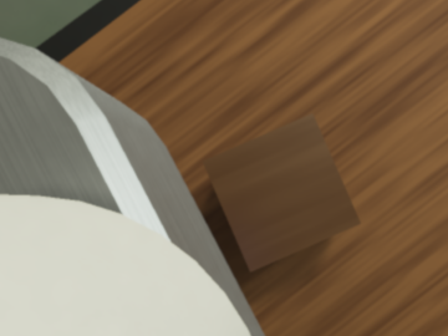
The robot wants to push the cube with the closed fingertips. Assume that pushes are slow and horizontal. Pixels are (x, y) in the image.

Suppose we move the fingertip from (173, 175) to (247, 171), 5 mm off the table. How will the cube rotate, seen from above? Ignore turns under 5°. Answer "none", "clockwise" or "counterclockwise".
clockwise
